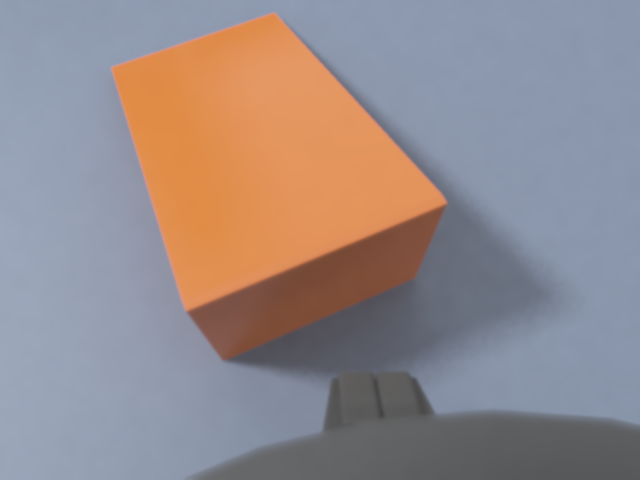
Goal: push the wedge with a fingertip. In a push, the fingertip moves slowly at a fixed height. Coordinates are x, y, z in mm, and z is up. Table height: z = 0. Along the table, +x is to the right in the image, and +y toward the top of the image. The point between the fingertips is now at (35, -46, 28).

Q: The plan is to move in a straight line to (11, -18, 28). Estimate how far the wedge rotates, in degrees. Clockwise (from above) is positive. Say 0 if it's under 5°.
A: 12

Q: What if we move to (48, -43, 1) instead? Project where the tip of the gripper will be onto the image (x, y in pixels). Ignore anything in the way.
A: (417, 403)
